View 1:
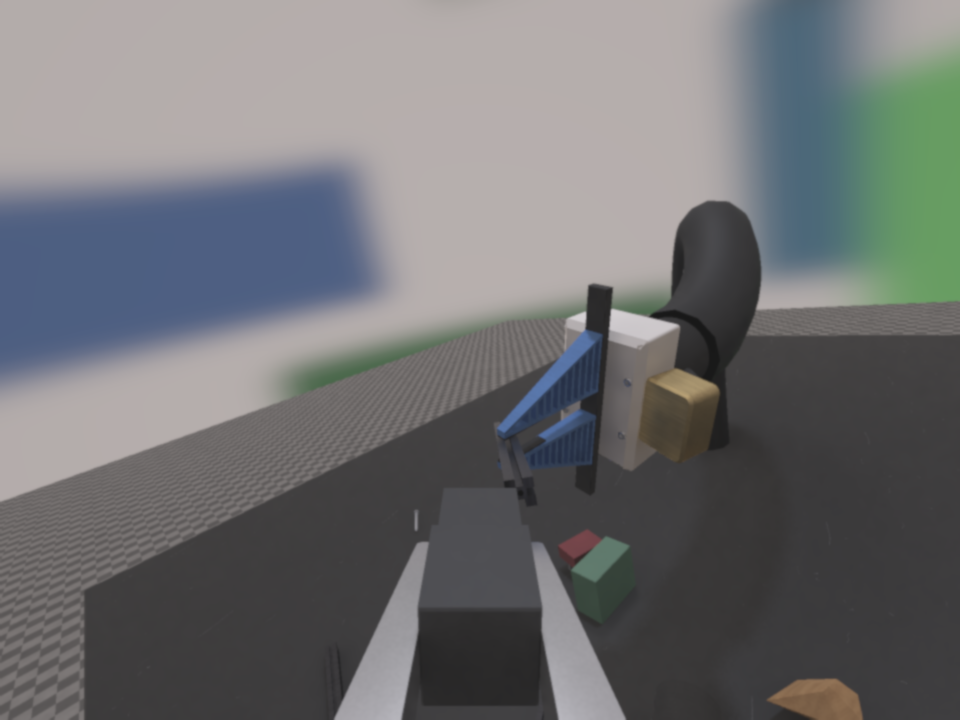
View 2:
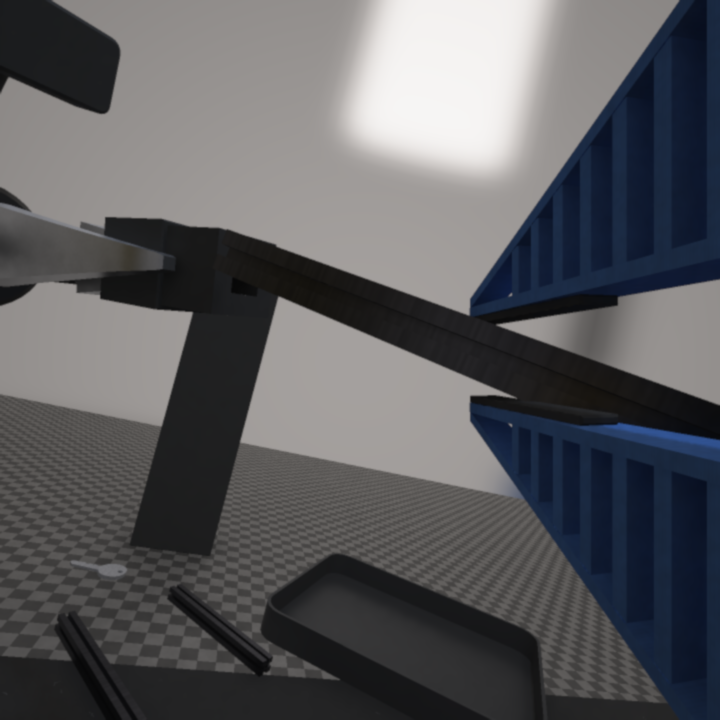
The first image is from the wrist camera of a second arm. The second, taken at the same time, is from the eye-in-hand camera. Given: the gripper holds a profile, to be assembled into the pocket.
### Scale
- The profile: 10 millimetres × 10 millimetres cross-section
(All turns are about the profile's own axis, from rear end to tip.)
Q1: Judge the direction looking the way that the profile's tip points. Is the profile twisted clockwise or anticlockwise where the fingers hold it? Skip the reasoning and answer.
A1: clockwise
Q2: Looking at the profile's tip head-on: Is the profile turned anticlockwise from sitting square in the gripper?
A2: yes
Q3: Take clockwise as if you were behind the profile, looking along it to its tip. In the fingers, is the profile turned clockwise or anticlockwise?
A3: clockwise
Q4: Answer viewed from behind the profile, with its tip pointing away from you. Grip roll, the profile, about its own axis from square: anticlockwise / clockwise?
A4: clockwise
